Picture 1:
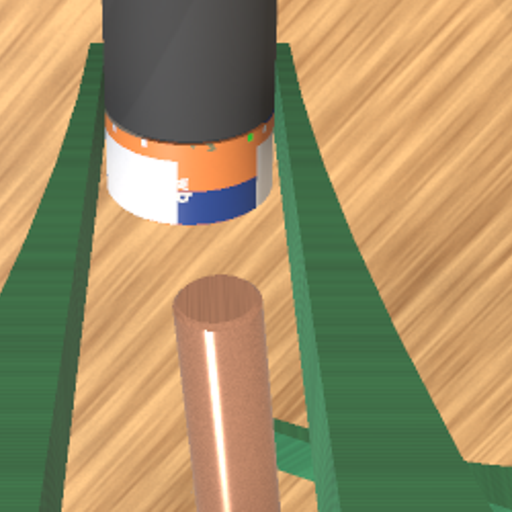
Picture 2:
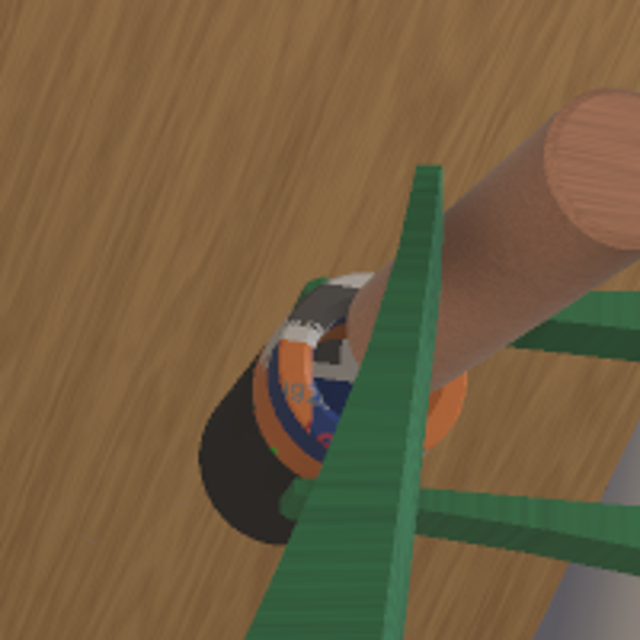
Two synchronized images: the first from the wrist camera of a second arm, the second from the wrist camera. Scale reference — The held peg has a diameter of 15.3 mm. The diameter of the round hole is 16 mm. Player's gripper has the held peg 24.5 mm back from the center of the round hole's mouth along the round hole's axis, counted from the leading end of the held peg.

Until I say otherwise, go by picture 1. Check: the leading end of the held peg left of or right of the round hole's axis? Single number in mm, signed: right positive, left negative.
4.5
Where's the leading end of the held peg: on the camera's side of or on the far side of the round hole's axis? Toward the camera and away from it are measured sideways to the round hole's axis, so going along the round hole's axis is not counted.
far side
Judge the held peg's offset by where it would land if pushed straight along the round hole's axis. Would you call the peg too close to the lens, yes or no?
No
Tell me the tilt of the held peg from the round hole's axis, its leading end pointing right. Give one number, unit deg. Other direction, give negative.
-5.4
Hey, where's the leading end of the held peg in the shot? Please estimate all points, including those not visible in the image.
[216, 298]
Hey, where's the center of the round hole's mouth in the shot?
[189, 182]
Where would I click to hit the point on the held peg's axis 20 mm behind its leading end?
[226, 393]
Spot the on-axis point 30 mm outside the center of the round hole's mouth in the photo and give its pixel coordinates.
[189, 339]
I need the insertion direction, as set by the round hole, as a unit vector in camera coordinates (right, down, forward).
[0.00, -0.93, -0.37]
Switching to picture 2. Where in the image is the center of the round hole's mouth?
[375, 365]
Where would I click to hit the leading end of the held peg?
[406, 332]
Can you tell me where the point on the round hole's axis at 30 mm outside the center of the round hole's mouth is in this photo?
[452, 284]
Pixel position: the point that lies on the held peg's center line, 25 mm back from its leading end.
[480, 276]
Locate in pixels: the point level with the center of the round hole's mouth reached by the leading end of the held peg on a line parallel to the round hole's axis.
[346, 395]
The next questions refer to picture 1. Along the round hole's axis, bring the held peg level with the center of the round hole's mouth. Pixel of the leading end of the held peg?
[218, 170]
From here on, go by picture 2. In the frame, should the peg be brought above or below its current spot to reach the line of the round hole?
Above
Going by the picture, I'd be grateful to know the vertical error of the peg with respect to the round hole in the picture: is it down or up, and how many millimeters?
Down, 4.6 mm
